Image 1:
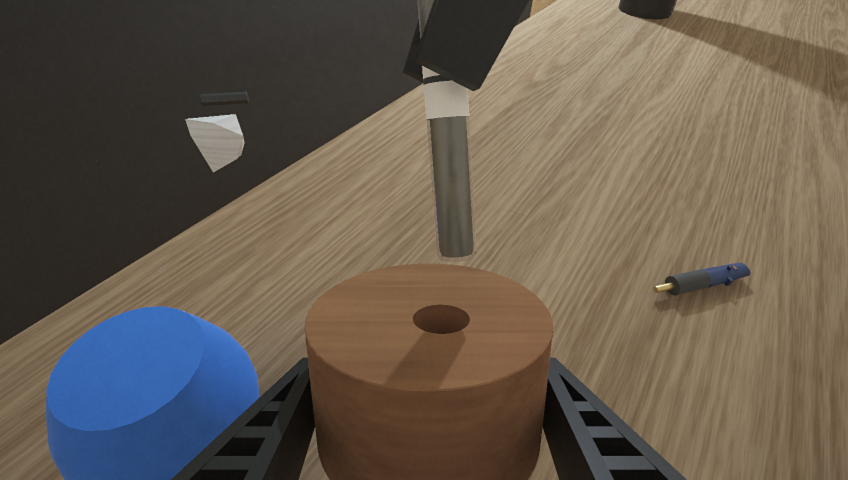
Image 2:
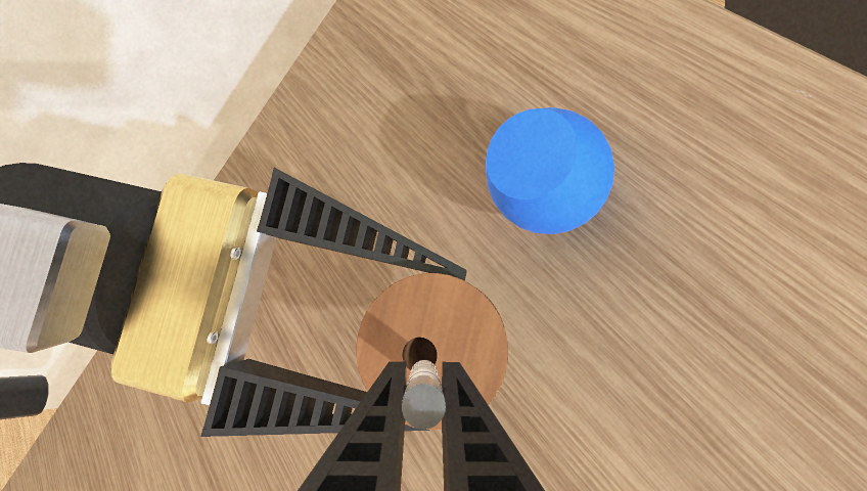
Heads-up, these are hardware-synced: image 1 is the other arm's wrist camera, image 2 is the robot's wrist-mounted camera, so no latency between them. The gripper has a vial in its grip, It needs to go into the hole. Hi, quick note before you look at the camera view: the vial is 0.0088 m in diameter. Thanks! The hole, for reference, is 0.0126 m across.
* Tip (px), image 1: (457,257)
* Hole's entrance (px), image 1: (441,318)
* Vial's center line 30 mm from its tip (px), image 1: (447,116)
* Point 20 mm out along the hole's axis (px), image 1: (442,232)
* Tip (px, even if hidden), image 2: (424,373)
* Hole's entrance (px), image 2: (419,355)
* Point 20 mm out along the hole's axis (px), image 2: (409,362)
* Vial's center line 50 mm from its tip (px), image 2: (423,398)
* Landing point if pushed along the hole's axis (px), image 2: (429,368)
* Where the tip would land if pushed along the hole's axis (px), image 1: (455,308)

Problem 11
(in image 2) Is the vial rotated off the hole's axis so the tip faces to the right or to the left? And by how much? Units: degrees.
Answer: Left, 9°

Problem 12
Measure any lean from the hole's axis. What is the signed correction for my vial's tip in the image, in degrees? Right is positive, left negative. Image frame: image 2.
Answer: 9°

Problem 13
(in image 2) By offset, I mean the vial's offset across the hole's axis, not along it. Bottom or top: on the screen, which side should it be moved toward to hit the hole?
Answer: top

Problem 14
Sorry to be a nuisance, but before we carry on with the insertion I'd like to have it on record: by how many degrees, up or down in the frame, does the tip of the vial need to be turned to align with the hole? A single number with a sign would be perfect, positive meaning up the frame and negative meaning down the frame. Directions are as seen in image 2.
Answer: +2°

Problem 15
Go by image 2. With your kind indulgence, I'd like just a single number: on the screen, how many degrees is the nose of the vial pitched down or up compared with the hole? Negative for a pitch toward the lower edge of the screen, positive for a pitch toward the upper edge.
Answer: -2°

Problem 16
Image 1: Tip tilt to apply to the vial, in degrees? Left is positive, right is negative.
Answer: +5°

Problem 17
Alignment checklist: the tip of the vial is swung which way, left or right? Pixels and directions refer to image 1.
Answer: right
